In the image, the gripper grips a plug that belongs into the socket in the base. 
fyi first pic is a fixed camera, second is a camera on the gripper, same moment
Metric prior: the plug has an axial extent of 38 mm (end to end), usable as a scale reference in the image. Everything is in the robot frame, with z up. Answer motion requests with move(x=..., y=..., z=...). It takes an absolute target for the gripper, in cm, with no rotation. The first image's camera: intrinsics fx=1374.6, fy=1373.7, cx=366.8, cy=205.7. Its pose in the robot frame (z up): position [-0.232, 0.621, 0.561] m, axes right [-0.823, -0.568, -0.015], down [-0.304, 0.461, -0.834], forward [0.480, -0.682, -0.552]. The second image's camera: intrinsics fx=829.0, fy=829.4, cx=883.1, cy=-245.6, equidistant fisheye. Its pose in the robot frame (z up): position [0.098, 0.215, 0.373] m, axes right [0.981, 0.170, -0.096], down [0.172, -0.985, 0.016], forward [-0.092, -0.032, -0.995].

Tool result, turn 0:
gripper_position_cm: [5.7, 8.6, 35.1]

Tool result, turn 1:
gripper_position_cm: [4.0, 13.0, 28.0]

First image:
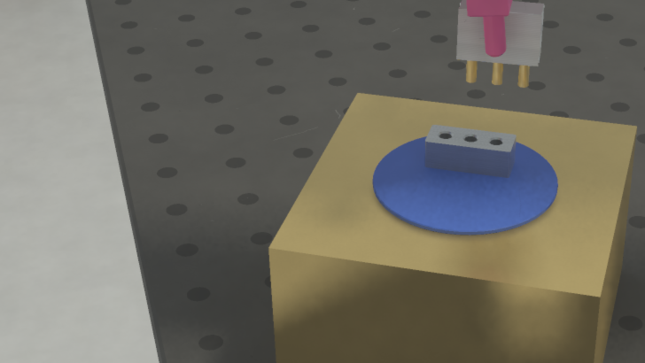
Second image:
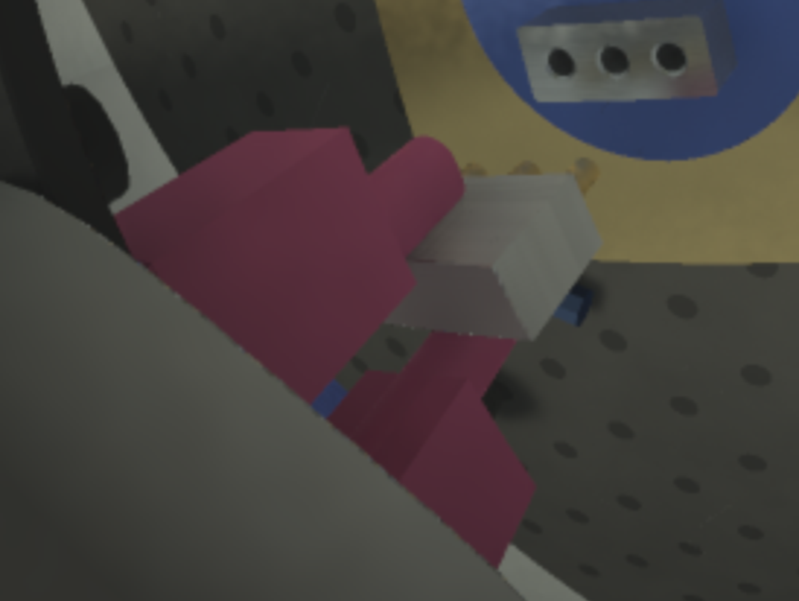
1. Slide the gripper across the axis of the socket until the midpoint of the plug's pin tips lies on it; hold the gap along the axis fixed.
move(x=4.5, y=14.4, z=28.0)
